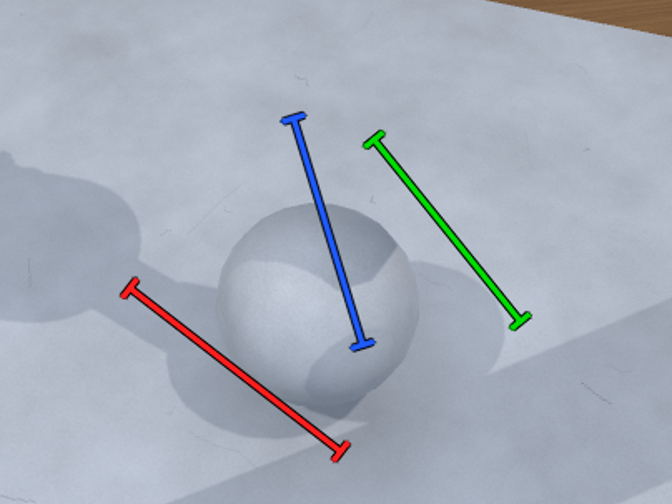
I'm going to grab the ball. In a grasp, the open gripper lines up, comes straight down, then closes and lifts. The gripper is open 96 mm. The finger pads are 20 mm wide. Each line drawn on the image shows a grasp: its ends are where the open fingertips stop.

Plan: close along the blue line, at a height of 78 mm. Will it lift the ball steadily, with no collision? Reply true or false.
false
